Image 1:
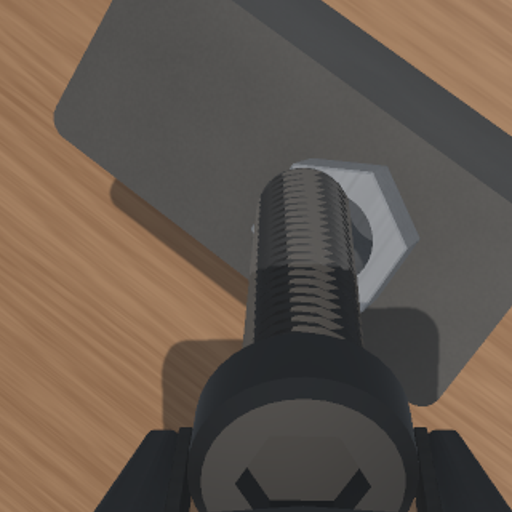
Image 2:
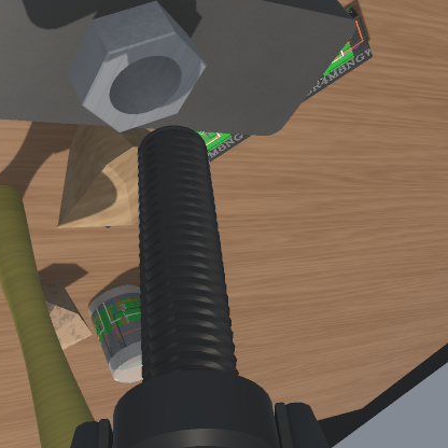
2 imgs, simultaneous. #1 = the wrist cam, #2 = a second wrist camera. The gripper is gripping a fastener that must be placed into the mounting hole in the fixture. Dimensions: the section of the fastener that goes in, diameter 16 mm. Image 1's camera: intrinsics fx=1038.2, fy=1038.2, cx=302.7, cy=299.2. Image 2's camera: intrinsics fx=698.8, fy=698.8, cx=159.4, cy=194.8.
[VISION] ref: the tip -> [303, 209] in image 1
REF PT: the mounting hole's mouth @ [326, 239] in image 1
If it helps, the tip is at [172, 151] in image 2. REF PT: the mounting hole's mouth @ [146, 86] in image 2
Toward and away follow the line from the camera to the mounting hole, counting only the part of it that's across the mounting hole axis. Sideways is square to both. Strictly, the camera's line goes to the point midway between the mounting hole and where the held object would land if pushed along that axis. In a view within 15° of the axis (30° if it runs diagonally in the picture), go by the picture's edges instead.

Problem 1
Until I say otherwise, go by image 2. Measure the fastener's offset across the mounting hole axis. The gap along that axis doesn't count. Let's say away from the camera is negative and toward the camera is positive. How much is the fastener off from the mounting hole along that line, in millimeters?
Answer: -7 mm
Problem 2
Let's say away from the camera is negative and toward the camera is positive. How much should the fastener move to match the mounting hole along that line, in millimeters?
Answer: +7 mm
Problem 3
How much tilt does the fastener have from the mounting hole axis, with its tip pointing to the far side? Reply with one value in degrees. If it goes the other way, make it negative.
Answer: 18.1
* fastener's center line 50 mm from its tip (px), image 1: [303, 360]
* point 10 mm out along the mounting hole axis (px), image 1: [310, 248]
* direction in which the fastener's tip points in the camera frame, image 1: [0.00, -0.46, 0.89]
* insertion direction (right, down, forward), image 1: [0.31, -0.22, 0.92]
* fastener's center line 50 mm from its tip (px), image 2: [186, 335]
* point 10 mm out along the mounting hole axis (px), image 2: [162, 117]
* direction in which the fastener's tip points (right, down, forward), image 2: [-0.04, -0.68, 0.74]
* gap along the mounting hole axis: 14 mm
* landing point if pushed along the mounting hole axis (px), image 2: [149, 107]
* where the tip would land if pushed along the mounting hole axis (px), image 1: [327, 198]
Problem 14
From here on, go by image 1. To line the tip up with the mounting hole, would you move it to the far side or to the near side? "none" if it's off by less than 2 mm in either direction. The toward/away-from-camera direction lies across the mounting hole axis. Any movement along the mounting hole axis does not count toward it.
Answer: far side
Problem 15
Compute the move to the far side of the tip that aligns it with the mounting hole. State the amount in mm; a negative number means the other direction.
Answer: 4
